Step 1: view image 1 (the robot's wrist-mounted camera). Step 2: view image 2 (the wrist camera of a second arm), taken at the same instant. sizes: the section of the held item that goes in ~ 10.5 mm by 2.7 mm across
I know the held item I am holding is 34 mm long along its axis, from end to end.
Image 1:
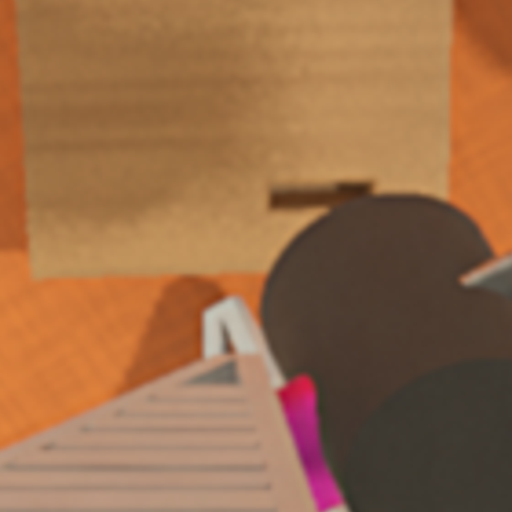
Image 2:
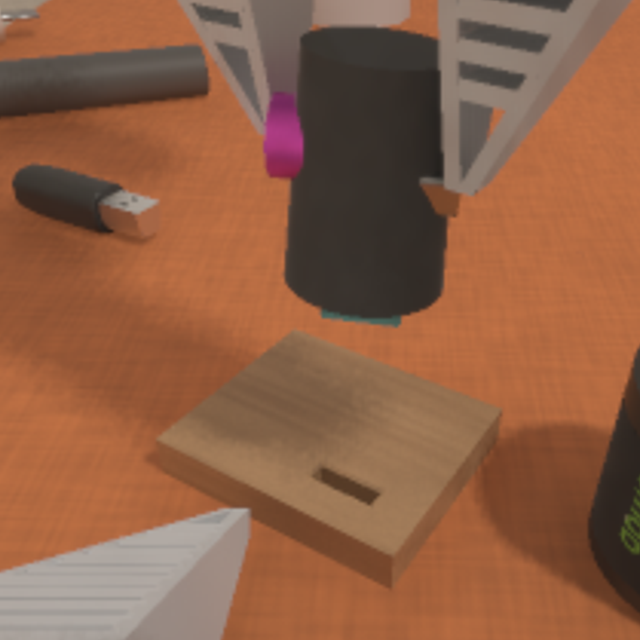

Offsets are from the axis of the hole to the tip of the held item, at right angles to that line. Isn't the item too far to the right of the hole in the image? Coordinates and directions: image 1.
Yes
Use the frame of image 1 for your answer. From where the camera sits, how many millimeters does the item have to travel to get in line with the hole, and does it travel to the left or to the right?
1.5 mm, to the left
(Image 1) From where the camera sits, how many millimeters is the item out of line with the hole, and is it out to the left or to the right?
1.5 mm, to the right
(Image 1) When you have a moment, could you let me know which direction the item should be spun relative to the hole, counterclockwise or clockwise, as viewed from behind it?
Clockwise
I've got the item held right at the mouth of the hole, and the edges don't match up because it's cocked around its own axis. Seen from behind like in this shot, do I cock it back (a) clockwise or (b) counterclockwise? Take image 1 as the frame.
a
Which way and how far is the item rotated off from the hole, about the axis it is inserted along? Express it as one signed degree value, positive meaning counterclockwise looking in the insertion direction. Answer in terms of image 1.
+26°
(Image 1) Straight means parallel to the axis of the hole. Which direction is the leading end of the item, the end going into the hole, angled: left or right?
left
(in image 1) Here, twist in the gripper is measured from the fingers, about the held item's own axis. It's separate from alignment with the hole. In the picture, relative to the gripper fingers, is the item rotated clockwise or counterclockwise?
It's rotated counterclockwise.
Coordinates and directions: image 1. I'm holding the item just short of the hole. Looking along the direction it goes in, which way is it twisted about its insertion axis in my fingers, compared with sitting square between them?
Counterclockwise
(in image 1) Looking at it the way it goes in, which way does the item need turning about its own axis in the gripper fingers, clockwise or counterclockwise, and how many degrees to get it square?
27° clockwise
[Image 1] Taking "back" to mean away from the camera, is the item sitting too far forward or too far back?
too far forward
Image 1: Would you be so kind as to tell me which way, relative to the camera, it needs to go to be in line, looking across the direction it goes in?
Away from the camera
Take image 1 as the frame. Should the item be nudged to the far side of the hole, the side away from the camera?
Yes
